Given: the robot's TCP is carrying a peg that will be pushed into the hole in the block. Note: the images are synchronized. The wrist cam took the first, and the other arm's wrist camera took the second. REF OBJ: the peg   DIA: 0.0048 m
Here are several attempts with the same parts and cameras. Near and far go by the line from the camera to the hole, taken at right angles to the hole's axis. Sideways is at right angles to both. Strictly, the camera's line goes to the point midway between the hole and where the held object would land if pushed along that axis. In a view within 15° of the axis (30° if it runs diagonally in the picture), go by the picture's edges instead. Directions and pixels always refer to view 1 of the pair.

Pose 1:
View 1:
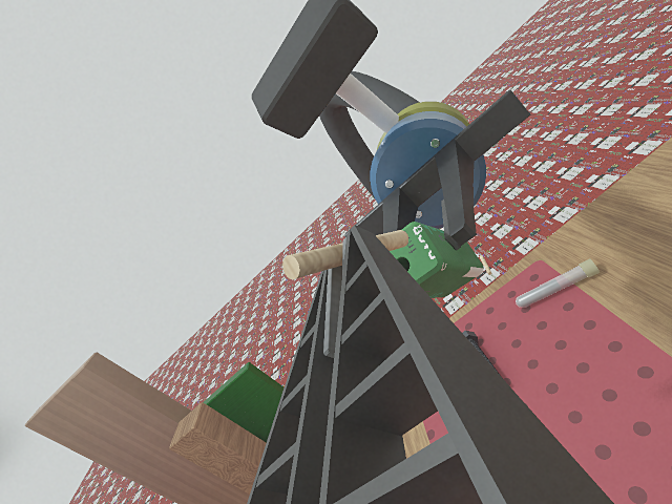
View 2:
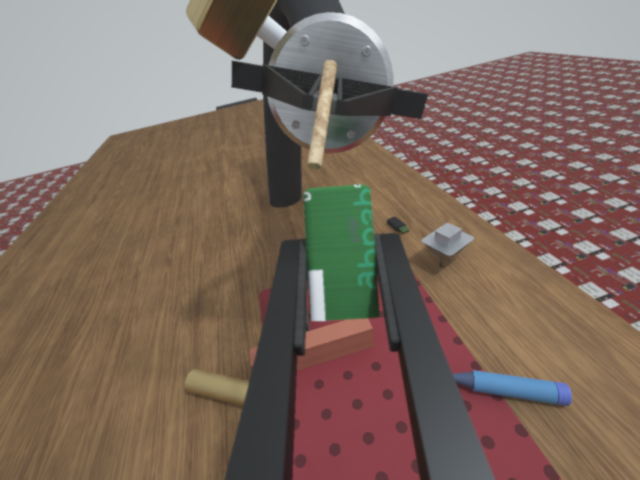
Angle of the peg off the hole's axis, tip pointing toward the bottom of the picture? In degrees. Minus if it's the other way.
-14
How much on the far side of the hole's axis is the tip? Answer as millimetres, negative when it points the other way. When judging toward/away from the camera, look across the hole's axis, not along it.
-3.1

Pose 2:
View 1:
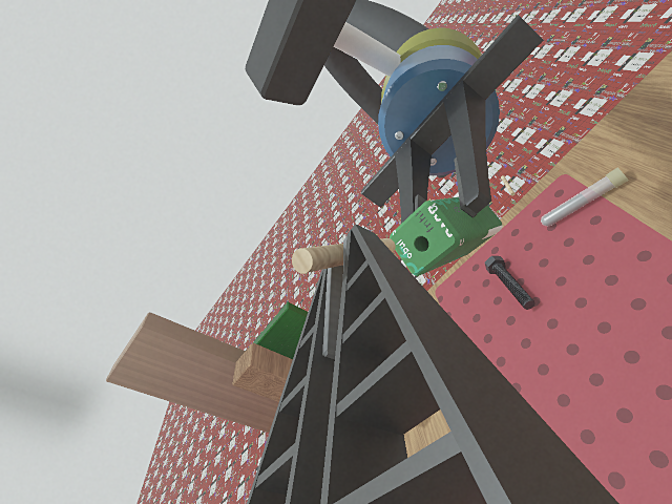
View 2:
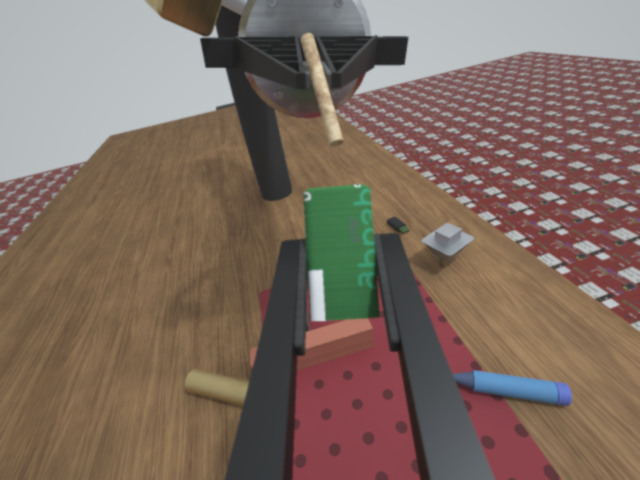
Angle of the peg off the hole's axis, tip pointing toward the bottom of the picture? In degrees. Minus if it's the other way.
2
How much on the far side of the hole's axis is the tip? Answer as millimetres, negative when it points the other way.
1.3

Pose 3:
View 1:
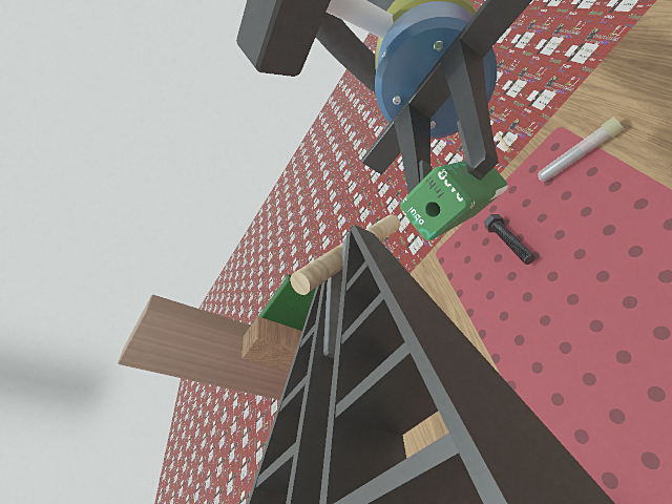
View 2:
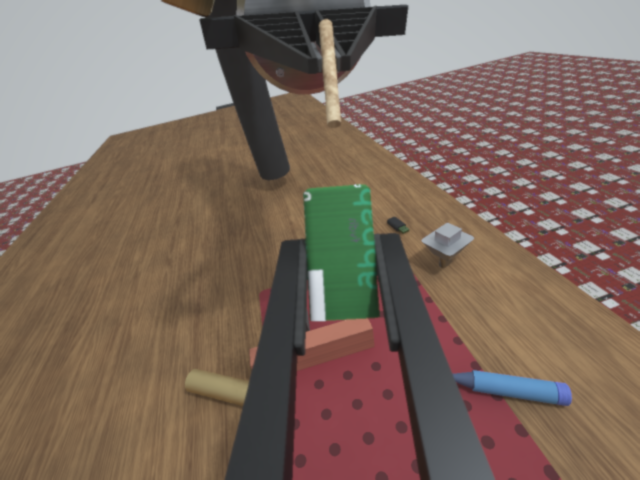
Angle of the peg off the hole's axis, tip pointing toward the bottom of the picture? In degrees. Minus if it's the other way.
-6
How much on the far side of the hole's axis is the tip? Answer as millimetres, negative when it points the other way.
0.4

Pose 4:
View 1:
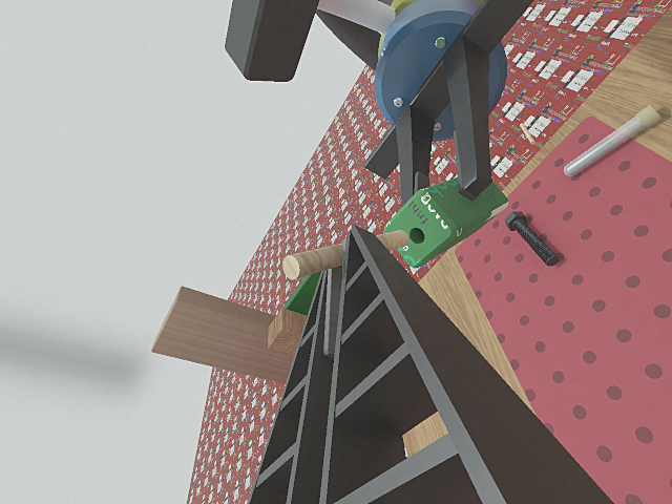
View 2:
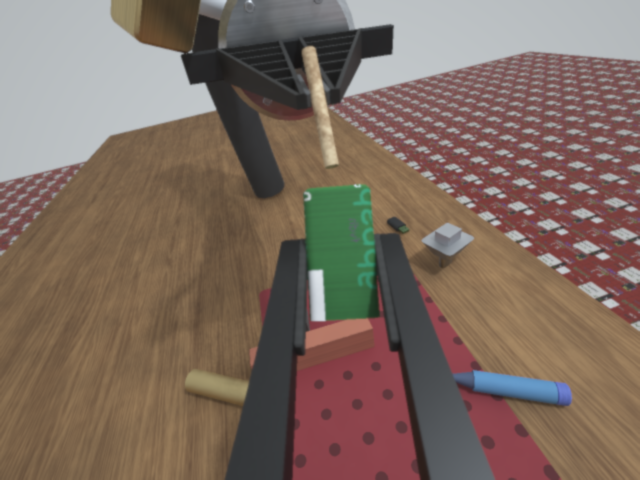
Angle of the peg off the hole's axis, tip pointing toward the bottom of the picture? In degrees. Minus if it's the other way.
6
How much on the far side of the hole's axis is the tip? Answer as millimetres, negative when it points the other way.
-1.3

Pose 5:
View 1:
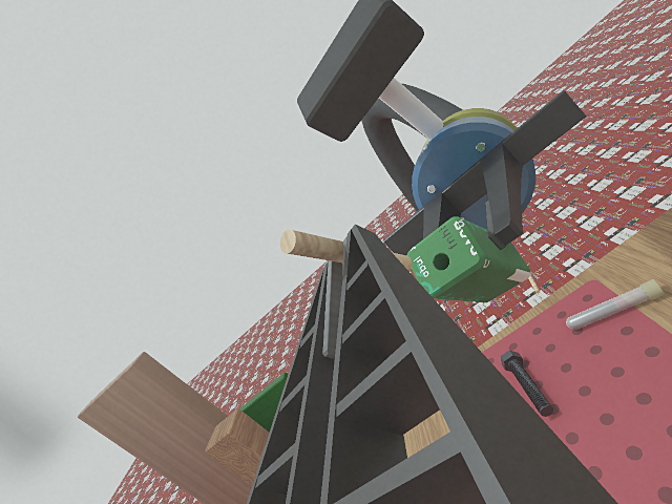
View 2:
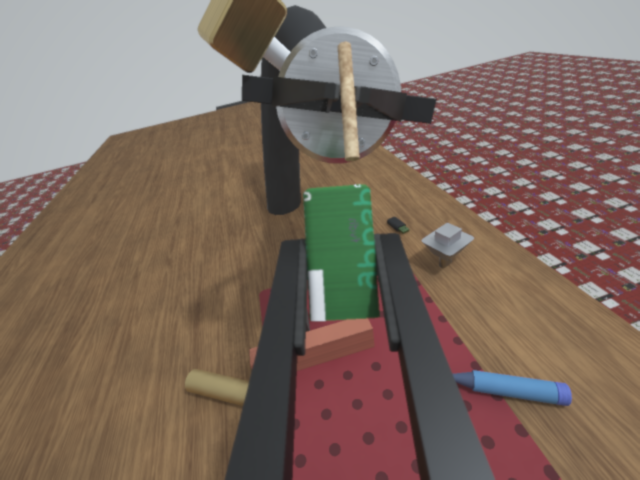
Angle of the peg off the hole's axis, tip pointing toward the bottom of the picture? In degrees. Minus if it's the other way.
0
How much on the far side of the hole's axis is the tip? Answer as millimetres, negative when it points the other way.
4.7
